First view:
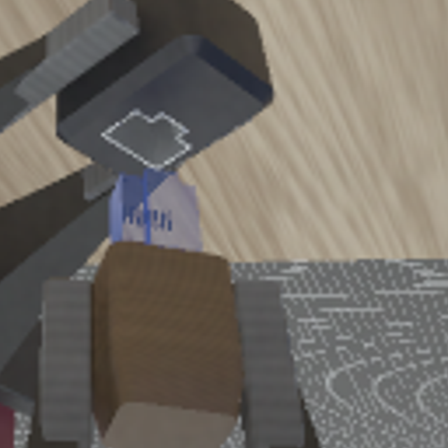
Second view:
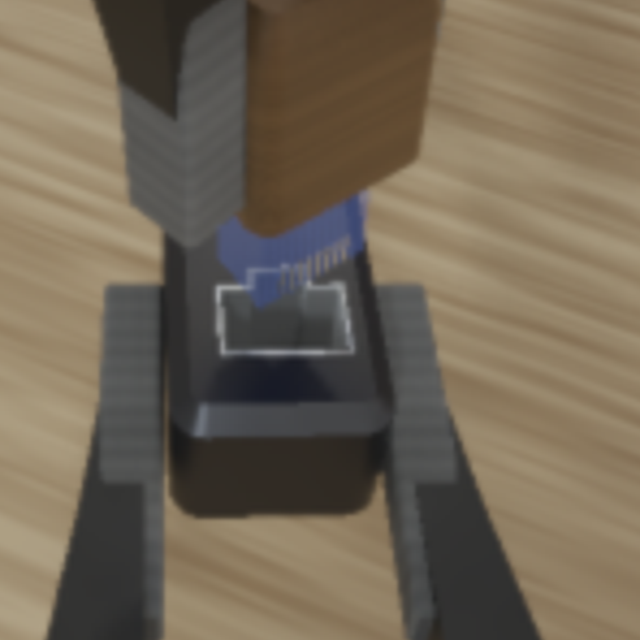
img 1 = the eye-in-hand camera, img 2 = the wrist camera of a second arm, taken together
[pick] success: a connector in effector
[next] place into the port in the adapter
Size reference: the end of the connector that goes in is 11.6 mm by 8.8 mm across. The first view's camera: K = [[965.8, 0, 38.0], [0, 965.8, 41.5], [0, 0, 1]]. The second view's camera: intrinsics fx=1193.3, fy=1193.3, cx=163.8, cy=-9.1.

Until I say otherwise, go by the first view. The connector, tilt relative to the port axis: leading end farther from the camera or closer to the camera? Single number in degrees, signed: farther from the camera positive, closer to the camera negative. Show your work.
Leading end at [152, 192]
30 mm back along its center line: [164, 373]
If it were straight, that would be at [170, 377]
The difference has a component of 4.1 px closer to the camera
At about 3.89 px/mm, that's 4.1 / 3.89 = 1.1 mm
Its rear end leans asin(1.1 / 30) = 2° that way, so its leading end points farther from the camera
=> 2
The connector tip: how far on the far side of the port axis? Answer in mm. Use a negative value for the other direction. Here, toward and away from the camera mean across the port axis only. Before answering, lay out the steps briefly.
The first view: leading end at [152, 192], port at [146, 141]
The second view: leading end at [290, 255], port at [283, 319]
Let g be the gap along the axis, d the offset away from the first view's camera, and s the offset to the right in the first view
s ≈ 0.0 mm
In the first view it looks 7.7 mm out along the axis: 0.75 g + 0.66 d = 7.7
In the second view it looks 5.8 mm out along the axis: 0.55 g - 0.4 d + 0.73 s = 5.8
Solving: g = 10.4 mm, d = -0.2 mm
=> -0.2
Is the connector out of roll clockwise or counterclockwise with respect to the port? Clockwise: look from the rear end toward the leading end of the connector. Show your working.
Across its leading end, its midline runs from [114, 186] to [189, 198]
Matched to the port, that would run from [125, 174] to [178, 209]
So it's rolled about 30° counterclockwise
=> Counterclockwise
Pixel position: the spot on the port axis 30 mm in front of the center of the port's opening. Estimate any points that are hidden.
[163, 307]
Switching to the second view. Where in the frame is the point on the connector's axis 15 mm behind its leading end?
[295, 147]
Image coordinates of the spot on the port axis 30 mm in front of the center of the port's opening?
[308, 109]
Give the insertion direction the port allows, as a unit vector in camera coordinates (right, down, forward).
[0.00, 0.75, 0.66]
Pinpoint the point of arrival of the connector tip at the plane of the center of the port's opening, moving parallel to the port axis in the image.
[283, 318]
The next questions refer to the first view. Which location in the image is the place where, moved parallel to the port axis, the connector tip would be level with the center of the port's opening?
[147, 140]
